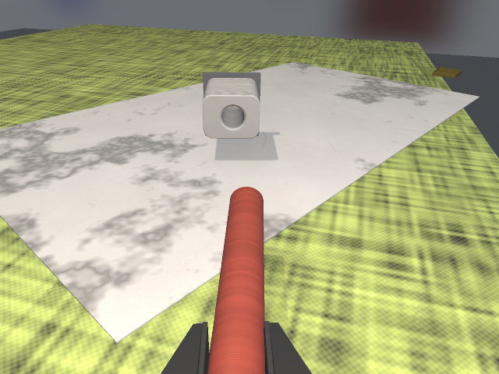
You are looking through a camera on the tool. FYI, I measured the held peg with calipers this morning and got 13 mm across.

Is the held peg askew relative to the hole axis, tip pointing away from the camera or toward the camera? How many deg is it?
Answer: 1 degree toward

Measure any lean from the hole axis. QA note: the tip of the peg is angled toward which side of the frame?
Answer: Right

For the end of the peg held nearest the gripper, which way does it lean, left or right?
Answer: left

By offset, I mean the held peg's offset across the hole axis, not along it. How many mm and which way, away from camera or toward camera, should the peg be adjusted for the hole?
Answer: 3.1 mm toward the camera.

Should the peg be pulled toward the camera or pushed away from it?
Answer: pulled

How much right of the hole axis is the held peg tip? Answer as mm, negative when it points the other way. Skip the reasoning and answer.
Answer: 5.9

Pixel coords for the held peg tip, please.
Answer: (246, 201)

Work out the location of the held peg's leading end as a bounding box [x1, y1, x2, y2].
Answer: [230, 186, 263, 214]

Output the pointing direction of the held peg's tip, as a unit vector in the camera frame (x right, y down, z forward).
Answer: [0.03, -0.50, 0.87]

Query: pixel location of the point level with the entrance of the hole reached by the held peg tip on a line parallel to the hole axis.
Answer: (243, 122)

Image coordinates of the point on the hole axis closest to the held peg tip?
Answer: (231, 194)
